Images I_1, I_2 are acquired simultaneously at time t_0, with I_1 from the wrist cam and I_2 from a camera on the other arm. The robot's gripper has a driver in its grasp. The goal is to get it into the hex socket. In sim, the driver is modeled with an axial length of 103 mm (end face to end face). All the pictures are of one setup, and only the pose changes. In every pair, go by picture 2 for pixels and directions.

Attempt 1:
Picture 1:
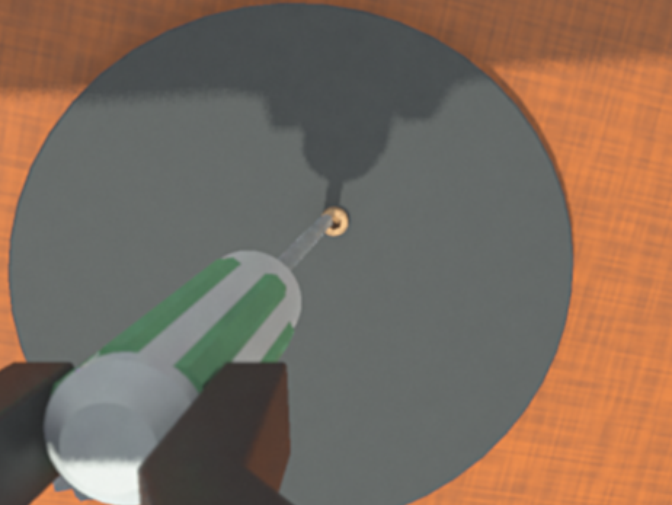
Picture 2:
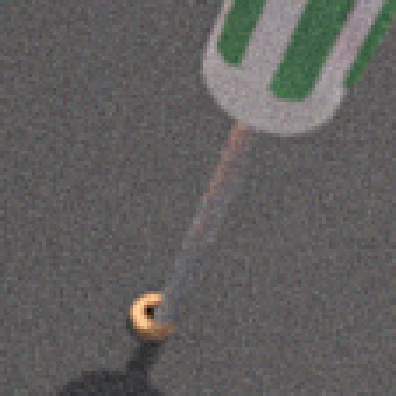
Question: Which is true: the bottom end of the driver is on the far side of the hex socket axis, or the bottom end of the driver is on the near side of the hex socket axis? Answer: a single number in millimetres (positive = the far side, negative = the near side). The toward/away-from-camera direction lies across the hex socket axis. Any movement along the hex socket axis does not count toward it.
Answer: -1
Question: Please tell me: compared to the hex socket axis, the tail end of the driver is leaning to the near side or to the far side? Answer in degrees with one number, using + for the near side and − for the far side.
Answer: 4
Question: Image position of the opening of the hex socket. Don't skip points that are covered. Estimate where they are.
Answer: [153, 311]
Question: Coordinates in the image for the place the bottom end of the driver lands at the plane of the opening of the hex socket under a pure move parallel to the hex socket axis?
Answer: [163, 318]

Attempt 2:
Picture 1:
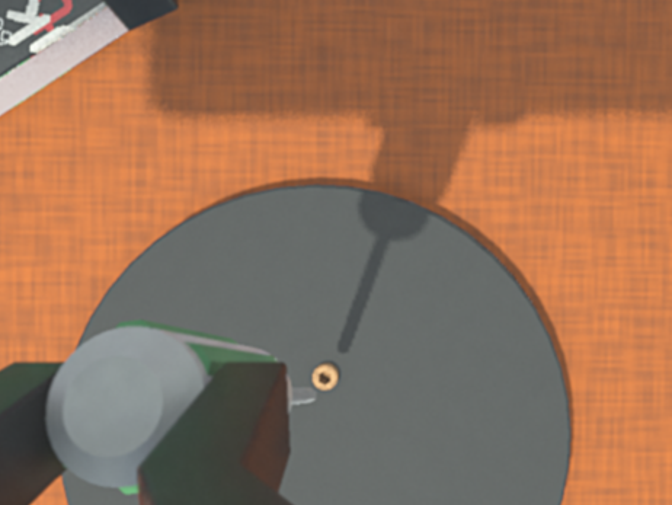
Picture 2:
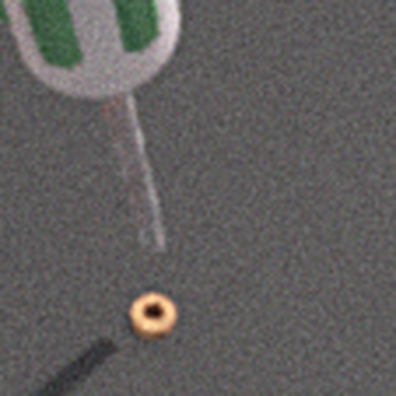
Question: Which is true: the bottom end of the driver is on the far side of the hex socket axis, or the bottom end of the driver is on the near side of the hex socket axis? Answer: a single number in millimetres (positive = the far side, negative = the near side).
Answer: -1
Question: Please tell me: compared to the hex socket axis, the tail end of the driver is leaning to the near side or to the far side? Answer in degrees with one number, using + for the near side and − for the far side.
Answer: 14
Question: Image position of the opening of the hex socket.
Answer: [153, 311]
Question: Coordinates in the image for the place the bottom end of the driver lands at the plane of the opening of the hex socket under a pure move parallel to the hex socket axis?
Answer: [150, 317]
